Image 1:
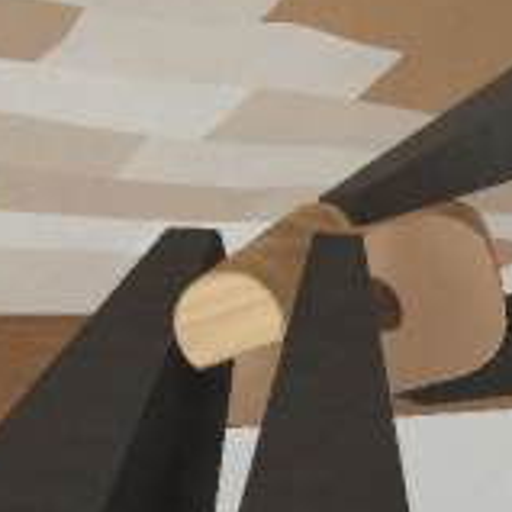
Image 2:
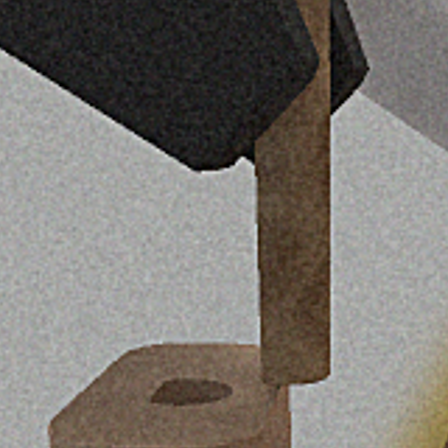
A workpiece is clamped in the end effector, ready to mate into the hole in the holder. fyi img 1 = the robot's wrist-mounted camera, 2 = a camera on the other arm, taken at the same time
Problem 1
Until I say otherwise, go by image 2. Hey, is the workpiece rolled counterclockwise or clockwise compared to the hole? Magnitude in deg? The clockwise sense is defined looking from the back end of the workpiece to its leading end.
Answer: 4° counterclockwise

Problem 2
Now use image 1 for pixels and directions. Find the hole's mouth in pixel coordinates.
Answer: [361, 314]

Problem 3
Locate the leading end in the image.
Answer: [317, 238]

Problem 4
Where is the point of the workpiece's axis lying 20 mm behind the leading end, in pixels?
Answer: [287, 268]

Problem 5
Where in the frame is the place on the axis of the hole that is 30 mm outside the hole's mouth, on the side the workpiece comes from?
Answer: [329, 377]

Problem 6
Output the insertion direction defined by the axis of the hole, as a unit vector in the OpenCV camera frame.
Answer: [0.05, -0.15, 0.99]

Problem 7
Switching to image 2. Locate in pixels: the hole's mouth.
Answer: [185, 391]

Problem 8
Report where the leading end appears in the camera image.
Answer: [288, 375]

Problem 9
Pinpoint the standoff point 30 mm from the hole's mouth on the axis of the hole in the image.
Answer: [170, 90]

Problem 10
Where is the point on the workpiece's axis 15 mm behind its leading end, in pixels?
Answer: [285, 234]

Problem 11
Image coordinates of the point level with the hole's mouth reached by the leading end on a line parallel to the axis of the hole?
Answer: [288, 388]

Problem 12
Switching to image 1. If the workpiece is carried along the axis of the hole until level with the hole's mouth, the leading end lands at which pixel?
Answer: [319, 237]
